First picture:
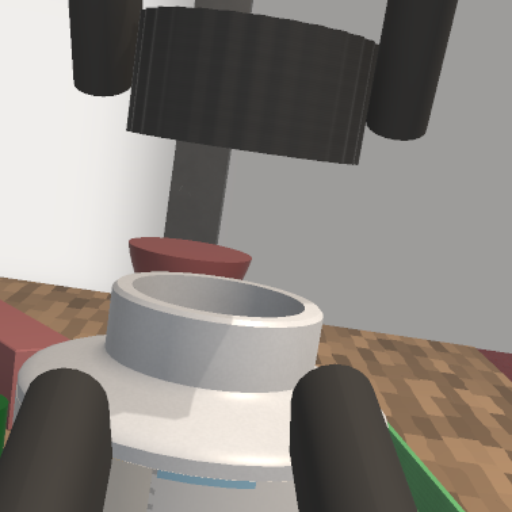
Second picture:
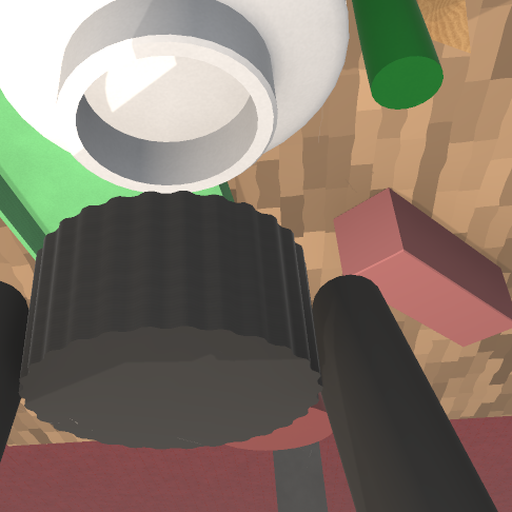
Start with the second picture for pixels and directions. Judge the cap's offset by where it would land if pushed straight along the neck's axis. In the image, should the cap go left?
Yes
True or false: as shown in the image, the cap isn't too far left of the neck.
True
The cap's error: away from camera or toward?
Away from the camera.
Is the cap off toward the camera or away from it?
away
